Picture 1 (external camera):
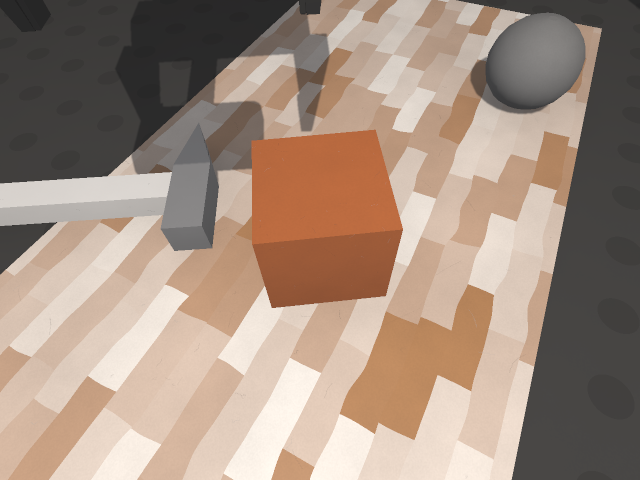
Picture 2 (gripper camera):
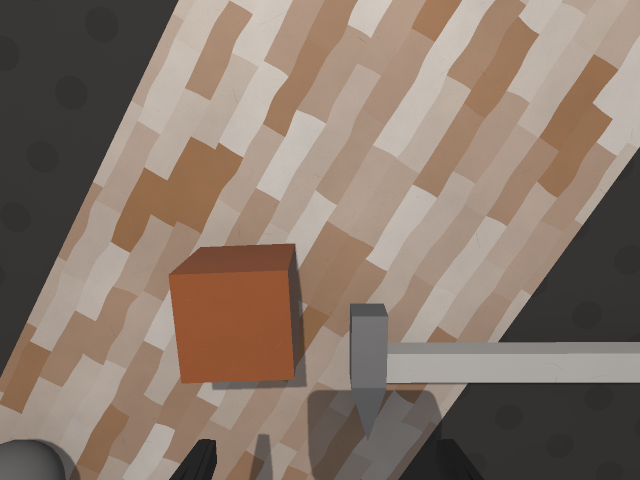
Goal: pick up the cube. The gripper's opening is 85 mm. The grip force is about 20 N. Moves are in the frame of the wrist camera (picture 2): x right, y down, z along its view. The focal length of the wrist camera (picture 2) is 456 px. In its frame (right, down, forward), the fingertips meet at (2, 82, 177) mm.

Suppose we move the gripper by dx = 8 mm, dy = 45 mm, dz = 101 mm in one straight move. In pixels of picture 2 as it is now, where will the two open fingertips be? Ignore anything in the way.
(267, 448) and (407, 447)

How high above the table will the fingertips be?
29 mm

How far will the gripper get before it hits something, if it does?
All the way

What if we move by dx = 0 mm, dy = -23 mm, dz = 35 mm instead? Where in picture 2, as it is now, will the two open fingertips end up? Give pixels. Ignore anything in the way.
(233, 366) and (416, 366)

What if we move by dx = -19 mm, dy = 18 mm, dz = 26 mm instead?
(187, 464) and (377, 464)

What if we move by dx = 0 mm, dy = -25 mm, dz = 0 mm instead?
(216, 387) and (435, 387)
